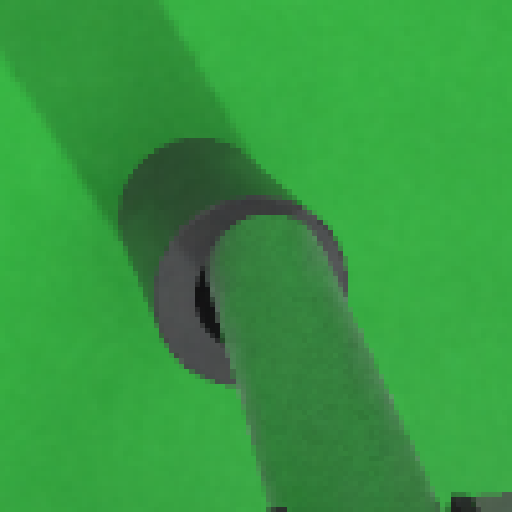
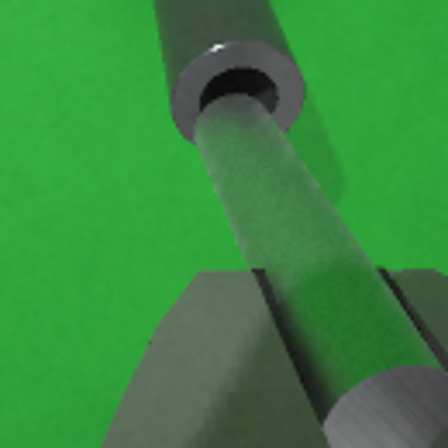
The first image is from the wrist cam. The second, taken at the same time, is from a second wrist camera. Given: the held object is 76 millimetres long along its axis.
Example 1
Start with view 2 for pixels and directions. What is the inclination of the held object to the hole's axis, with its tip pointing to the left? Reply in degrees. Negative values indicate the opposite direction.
6

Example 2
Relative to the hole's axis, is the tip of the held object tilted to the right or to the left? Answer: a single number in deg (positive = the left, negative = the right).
6

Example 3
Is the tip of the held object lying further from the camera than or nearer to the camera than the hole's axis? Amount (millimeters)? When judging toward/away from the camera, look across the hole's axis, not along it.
3 mm further

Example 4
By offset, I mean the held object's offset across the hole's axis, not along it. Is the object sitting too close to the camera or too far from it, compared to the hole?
Too far

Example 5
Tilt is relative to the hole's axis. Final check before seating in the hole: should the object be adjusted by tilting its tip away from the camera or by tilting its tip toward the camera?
It should be adjusted by tilting its tip 12° toward the camera.

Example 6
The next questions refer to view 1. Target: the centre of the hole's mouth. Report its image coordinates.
(252, 294)

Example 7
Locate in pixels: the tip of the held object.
(265, 267)

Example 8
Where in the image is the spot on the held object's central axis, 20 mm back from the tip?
(298, 357)

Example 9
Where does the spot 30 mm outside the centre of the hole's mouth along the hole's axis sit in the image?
(312, 377)

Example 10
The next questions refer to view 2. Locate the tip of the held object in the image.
(233, 131)

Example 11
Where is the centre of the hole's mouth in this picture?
(238, 101)

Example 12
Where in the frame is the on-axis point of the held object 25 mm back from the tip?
(267, 193)

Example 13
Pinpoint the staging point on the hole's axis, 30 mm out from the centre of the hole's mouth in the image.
(270, 212)

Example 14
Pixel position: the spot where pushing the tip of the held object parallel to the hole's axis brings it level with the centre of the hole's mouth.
(230, 120)

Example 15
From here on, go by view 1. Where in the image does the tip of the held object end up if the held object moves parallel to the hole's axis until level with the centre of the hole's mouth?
(259, 260)
